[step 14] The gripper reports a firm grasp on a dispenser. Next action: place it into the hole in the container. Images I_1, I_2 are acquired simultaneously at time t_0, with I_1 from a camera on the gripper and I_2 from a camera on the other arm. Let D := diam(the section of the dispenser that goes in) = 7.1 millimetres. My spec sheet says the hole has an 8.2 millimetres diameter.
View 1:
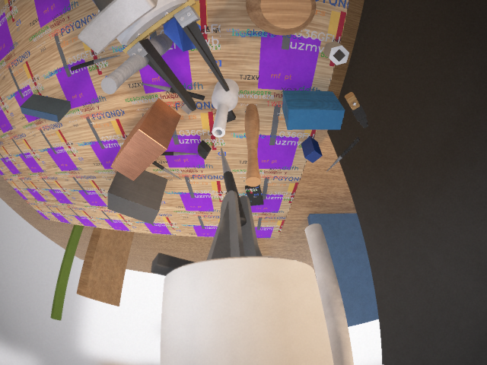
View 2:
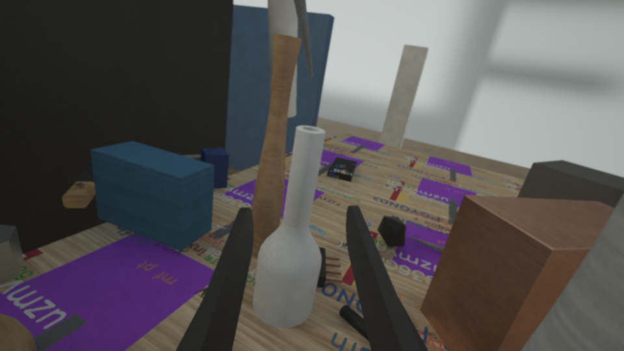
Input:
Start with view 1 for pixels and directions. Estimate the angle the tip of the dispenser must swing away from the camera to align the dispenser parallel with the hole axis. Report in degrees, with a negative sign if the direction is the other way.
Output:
-19

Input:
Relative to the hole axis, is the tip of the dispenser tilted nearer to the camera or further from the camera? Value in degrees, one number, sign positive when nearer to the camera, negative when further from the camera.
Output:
-19

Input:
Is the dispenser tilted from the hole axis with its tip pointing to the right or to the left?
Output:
left

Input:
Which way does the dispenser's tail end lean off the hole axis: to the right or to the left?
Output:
right

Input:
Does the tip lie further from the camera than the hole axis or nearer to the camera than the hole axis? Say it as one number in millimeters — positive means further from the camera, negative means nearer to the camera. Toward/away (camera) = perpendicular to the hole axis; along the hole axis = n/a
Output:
1
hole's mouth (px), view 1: (218,132)
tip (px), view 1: (221,148)
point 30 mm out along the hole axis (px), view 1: (215,151)
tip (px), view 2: (311,76)
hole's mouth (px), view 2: (311,129)
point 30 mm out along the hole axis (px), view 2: (322,62)
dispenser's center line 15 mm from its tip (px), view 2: (306,40)
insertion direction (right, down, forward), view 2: [-0.16, 0.92, 0.35]
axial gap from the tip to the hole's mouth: 23 mm
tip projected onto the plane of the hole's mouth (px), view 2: (303,126)
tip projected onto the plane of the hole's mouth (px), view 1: (223,134)
